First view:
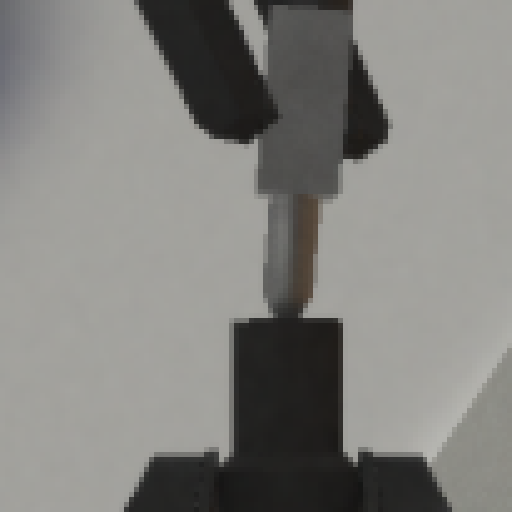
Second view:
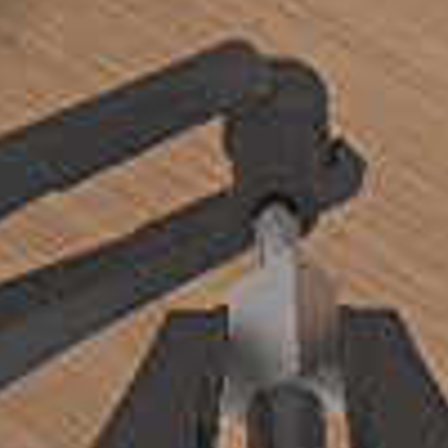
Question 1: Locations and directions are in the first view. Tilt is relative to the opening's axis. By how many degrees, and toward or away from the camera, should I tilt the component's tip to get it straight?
2 degrees, toward the camera.

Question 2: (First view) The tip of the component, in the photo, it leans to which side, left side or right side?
left

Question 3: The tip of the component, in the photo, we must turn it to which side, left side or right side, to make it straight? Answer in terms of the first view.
right

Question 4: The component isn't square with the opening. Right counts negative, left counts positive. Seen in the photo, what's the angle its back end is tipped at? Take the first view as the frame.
-5°
